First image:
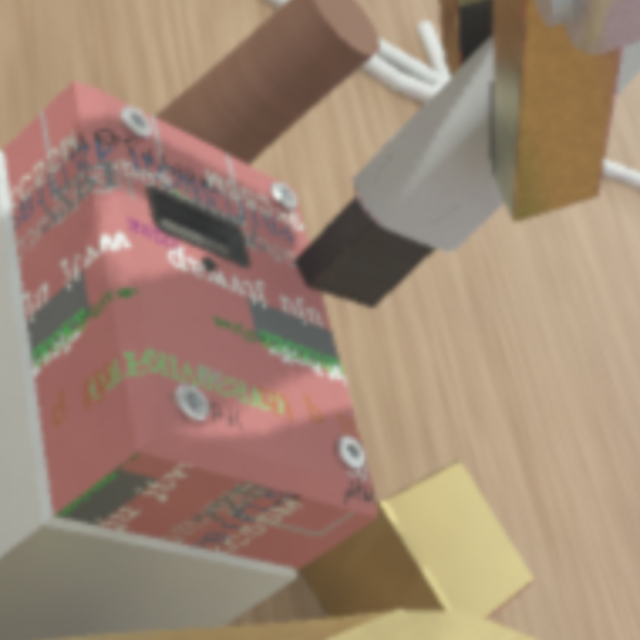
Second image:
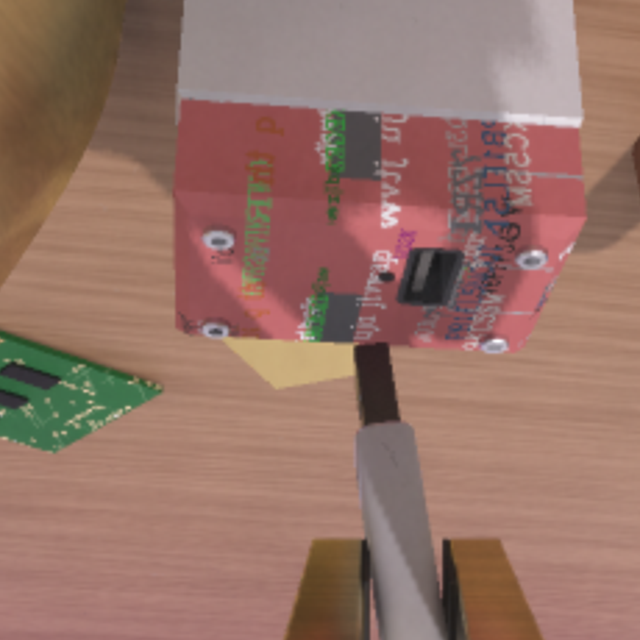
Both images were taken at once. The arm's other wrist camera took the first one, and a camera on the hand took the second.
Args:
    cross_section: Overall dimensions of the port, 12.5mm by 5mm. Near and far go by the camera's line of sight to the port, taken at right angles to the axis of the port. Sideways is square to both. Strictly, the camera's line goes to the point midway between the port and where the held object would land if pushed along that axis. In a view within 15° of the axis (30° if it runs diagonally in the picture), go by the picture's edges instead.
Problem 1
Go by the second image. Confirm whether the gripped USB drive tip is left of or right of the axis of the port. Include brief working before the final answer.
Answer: Leading end at (370, 363), port at (429, 277)
Gap along the axis ≈ 4.8 mm
Pushed straight in, it lands at (370, 331)
Its miss has a component of 59.0 px left
Scale that way ≈ 7.74 px/mm
Offset = 59.0 / 7.74 = 7.6 mm
Final answer: Left

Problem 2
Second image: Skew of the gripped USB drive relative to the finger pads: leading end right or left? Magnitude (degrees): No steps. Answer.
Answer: 8 deg left

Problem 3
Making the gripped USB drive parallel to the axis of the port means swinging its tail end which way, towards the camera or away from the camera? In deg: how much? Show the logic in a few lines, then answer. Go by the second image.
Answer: If it were straight, the gripped USB drive would be seen about 64° from end-on
It's seen about 64° from end-on
Its tail end leans 64 - 64 = 0°
Final answer: 0 deg

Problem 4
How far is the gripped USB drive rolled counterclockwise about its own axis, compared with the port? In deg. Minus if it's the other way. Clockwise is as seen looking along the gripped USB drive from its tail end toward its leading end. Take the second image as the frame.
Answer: 7

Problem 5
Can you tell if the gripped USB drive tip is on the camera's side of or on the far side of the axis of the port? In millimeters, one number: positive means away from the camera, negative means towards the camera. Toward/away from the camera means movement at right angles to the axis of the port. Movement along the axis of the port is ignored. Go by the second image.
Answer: 14.1

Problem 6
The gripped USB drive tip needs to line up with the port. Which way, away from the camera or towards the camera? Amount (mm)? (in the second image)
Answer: 14.1 mm towards
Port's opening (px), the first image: (199, 227)
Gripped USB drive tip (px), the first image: (333, 285)
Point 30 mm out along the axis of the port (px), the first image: (391, 64)
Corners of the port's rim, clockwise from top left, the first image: (151, 190), (237, 229), (245, 263), (158, 225)
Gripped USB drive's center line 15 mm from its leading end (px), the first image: (420, 200)
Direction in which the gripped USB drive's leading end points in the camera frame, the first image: [-0.70, 0.61, 0.36]
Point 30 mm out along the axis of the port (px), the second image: (434, 505)
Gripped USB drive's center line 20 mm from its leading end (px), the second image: (392, 505)
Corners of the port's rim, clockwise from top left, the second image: (416, 250), (458, 253), (441, 303), (402, 301)
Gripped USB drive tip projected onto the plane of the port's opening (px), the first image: (305, 307)
